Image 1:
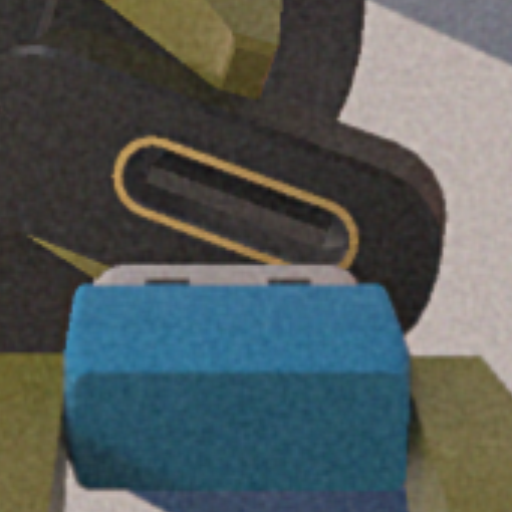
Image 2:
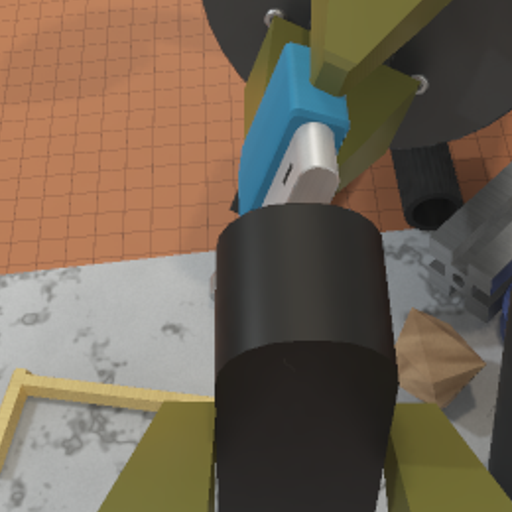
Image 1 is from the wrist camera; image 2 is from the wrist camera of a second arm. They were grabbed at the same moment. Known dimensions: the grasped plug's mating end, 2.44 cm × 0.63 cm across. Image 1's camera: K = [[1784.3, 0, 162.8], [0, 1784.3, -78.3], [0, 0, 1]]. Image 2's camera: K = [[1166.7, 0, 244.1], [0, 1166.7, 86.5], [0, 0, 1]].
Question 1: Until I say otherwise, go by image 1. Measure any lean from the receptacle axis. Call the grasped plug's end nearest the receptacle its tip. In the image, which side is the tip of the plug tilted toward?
Left

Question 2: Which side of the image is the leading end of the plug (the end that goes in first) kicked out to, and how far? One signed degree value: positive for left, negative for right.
10°

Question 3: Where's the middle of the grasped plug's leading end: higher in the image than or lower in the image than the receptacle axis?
Lower

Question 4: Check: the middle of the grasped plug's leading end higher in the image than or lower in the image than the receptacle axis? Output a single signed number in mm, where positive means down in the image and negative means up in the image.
3.6

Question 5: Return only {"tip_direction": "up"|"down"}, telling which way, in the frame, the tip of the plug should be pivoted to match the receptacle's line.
{"tip_direction": "down"}

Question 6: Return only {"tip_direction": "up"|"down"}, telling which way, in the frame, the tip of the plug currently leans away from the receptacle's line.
{"tip_direction": "up"}

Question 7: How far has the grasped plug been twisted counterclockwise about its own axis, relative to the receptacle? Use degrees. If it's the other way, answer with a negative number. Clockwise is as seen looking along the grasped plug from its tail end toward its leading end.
19

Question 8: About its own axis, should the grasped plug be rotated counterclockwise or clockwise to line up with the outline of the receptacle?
Clockwise

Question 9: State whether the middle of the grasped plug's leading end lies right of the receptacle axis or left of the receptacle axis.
Right

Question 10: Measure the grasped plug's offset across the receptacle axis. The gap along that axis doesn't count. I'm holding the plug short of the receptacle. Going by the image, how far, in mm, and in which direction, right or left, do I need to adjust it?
2.5 mm, left

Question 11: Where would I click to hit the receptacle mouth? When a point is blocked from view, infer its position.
(234, 208)

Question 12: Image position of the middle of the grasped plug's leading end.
(226, 297)

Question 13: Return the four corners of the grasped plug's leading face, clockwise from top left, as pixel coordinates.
(94, 264), (358, 264), (358, 331), (94, 331)

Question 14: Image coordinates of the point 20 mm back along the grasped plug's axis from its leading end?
(234, 375)

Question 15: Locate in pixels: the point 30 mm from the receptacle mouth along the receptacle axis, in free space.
(185, 276)

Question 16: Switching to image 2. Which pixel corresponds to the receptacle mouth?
(286, 347)

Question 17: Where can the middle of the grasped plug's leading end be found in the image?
(296, 227)

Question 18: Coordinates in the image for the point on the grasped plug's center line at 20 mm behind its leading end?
(290, 146)

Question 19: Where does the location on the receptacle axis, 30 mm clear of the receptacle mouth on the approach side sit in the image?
(278, 176)

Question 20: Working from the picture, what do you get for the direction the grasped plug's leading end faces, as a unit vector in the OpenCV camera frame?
[0.02, 0.57, -0.82]

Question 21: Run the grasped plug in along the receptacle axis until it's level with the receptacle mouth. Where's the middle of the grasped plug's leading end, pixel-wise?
(304, 362)

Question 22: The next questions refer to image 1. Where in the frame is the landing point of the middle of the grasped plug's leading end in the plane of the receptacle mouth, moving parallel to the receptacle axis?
(258, 242)

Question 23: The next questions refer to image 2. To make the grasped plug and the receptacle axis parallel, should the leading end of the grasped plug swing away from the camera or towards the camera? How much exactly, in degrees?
11 degrees away

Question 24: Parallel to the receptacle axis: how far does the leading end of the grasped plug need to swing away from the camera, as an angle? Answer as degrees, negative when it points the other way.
11

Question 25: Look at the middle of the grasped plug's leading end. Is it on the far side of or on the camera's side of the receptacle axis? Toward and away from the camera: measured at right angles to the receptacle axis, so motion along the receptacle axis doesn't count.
Far side

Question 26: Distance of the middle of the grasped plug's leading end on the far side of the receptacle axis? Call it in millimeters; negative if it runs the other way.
3.7
